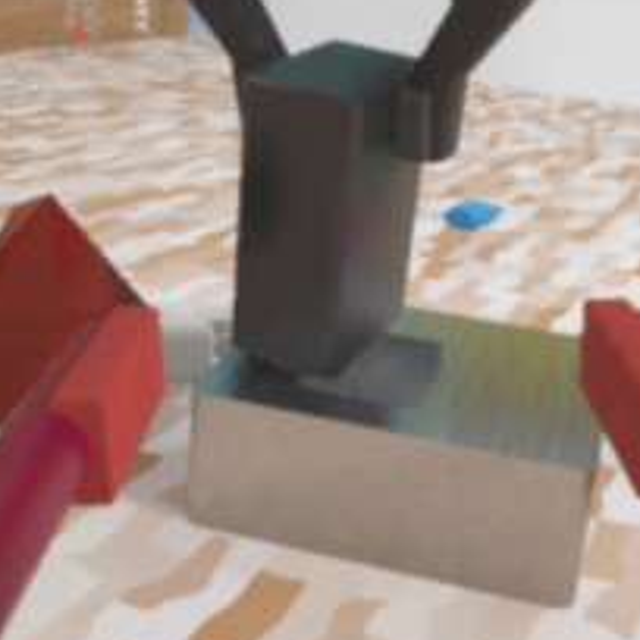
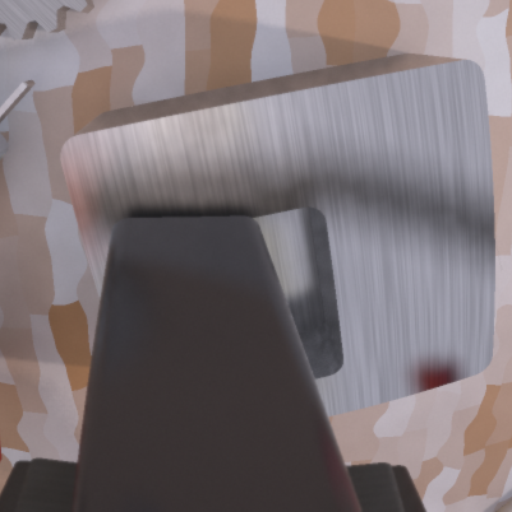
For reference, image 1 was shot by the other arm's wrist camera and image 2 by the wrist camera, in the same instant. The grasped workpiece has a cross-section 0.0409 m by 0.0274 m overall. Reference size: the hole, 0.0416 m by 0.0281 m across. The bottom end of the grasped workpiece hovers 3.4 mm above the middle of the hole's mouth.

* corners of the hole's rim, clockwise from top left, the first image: [343, 325], [453, 344], [420, 411], [293, 386]
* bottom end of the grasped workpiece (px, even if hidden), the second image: [186, 306]
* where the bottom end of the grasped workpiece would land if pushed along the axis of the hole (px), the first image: [318, 342]
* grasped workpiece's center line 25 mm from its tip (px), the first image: [328, 234]
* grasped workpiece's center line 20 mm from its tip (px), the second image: [192, 375]
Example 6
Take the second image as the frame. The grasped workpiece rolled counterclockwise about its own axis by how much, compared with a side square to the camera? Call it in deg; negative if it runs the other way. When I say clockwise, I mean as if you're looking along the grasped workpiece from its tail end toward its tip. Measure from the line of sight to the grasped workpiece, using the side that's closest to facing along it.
-3
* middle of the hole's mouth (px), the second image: [270, 309]
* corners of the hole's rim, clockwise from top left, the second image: [182, 231], [323, 203], [345, 372], [222, 397]
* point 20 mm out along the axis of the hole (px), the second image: [283, 363]
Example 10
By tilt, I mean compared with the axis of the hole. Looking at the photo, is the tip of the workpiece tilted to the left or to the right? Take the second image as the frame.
To the left.
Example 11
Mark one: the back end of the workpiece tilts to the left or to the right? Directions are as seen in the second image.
right
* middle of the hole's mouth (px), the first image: [378, 364]
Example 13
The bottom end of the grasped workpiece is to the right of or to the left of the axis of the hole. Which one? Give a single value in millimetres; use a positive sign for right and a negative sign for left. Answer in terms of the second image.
-16.8
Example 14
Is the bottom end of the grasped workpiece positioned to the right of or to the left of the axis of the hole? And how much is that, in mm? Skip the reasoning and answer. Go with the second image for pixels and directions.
16.8 mm left
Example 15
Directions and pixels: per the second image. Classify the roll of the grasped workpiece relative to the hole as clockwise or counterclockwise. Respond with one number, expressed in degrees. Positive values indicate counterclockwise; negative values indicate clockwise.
-12
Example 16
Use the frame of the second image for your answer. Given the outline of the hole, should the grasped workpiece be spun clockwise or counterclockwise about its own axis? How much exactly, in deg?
12 degrees counterclockwise
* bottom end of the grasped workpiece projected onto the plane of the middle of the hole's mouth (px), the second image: [186, 298]
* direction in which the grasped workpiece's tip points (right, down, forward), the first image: [-0.09, 0.89, 0.45]
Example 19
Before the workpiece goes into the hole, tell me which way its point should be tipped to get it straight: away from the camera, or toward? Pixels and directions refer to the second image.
Away
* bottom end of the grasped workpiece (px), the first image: [320, 329]
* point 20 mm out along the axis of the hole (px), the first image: [387, 282]
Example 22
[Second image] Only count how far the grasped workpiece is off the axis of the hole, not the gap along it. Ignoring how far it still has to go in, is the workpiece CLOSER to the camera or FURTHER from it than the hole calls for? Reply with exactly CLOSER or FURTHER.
CLOSER
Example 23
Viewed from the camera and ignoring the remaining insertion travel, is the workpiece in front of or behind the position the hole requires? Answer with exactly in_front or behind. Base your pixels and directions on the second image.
in_front
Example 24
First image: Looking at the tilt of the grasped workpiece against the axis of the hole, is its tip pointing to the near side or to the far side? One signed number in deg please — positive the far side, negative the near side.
8
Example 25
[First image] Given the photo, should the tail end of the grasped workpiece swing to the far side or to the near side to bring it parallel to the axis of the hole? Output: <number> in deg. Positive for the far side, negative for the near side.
8
